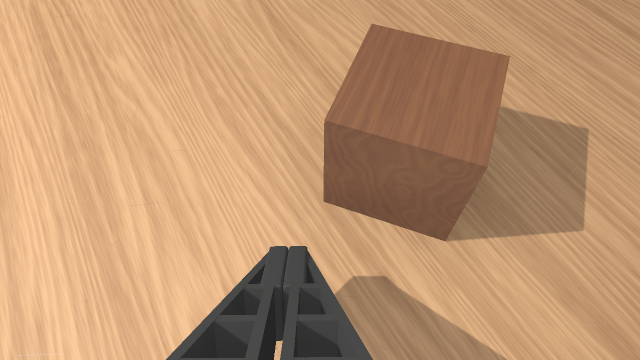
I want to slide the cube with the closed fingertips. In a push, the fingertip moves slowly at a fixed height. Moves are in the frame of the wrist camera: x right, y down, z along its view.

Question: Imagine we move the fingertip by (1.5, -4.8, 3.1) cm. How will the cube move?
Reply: It slides, and turns clockwise by about 25° (seen from above).

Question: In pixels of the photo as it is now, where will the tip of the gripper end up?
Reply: (330, 137)

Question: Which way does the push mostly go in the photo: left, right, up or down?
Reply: up
